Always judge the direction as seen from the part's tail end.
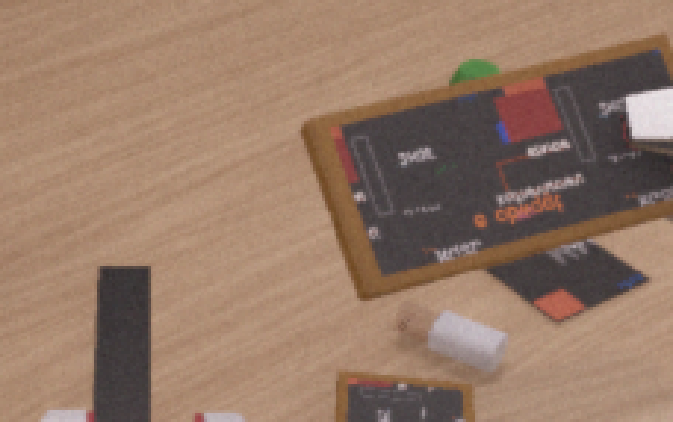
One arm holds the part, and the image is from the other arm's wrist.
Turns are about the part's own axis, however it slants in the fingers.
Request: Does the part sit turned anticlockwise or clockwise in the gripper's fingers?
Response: anticlockwise
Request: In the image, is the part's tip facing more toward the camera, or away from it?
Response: toward
